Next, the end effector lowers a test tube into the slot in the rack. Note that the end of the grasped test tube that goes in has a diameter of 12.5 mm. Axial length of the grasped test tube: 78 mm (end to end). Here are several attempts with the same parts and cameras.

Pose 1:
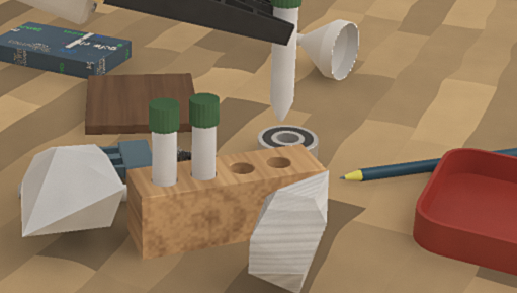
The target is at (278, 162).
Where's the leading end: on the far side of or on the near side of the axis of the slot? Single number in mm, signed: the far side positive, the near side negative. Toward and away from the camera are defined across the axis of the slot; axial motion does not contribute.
-3.2

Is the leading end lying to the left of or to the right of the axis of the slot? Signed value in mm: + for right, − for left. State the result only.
0.0
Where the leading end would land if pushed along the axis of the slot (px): (278, 164)
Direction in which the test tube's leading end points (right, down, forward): [-0.02, 0.92, 0.38]

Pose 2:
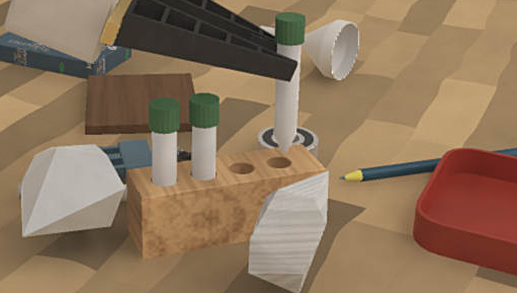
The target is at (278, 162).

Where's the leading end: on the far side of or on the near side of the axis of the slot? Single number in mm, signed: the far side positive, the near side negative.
5.0

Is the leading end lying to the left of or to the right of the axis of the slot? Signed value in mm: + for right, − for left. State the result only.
2.6
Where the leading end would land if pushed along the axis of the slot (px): (283, 158)
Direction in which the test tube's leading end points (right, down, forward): [-0.02, 0.93, 0.37]

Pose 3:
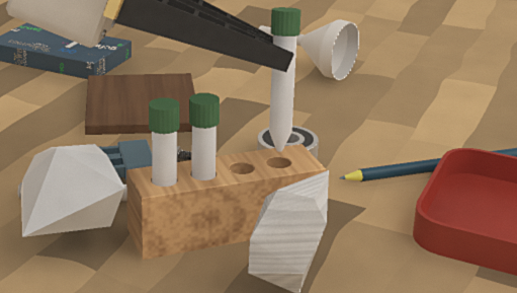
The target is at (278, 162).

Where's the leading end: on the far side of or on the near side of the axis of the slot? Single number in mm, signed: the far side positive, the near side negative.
4.5

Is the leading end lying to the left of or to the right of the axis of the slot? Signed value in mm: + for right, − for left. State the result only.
0.1
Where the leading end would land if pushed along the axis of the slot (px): (279, 158)
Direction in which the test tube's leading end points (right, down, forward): [-0.03, 0.98, 0.21]

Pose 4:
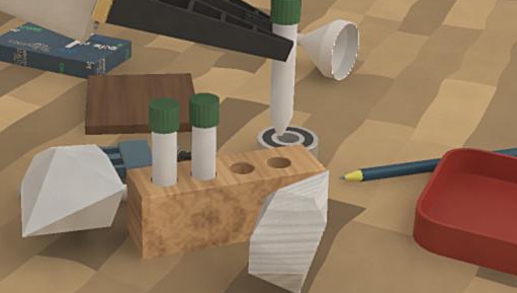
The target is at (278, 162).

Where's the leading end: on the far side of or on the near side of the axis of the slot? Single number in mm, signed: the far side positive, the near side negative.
0.0

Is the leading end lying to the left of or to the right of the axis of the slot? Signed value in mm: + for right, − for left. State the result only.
0.0
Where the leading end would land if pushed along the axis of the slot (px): (278, 162)
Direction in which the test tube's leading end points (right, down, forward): [-0.02, 0.93, 0.37]

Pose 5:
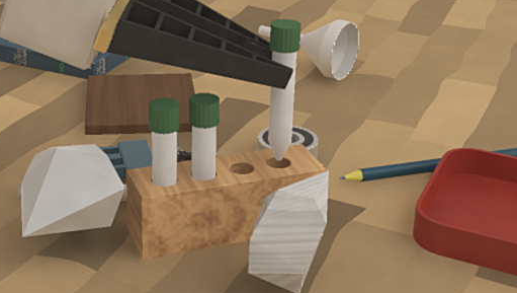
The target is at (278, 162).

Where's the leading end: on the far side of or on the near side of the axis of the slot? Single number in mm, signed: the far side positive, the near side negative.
0.0

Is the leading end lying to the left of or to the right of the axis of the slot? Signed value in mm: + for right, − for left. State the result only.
0.0
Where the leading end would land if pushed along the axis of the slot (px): (278, 162)
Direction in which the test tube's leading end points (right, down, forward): [-0.02, 0.93, 0.37]

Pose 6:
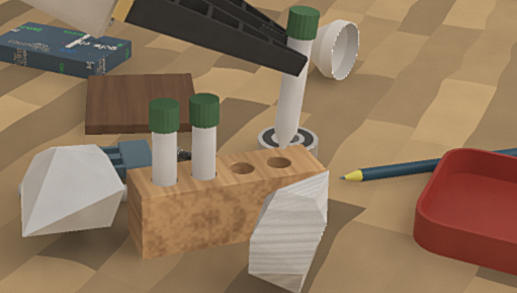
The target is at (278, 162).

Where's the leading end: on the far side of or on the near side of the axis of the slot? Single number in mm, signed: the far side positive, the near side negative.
-4.5

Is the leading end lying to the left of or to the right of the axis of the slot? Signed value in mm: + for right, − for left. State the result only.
1.7
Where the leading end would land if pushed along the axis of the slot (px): (281, 166)
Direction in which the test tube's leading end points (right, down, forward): [-0.12, 0.92, 0.37]

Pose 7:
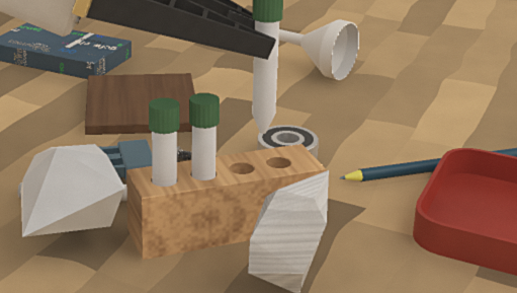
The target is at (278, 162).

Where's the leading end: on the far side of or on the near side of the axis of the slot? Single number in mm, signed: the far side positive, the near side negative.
-1.3

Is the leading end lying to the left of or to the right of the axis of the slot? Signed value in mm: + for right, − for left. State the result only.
-9.1
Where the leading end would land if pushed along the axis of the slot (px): (261, 162)
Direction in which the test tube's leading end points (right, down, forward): [-0.02, 0.93, 0.37]
